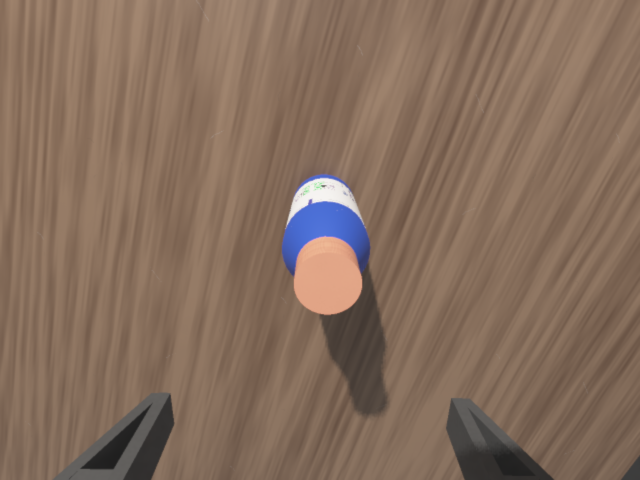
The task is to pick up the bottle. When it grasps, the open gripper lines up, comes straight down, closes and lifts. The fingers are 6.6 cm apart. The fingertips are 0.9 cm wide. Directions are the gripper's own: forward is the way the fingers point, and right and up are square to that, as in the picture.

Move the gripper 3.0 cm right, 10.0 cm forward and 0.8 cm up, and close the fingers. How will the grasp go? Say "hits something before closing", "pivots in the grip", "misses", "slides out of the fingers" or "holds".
hits something before closing
